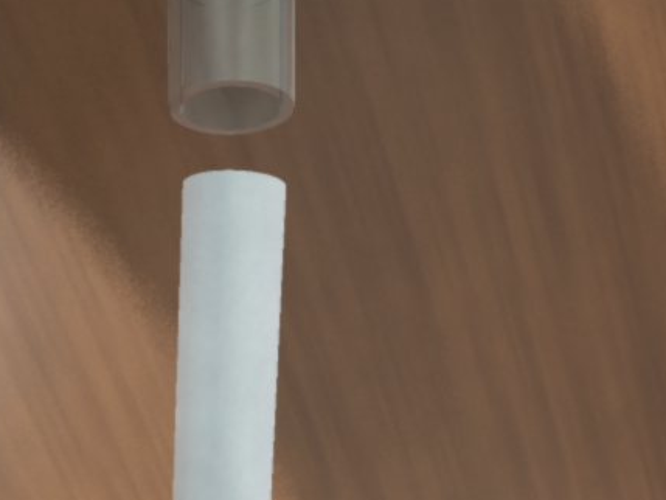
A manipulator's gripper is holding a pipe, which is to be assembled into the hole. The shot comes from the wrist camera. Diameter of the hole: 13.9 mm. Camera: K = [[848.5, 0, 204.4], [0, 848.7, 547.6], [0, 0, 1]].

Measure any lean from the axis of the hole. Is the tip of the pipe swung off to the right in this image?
Yes.
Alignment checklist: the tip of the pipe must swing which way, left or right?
left
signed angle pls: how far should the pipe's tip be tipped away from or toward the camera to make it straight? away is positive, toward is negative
+3°
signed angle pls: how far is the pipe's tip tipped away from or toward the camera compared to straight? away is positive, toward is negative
-3°
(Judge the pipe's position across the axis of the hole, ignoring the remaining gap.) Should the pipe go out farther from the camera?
Yes
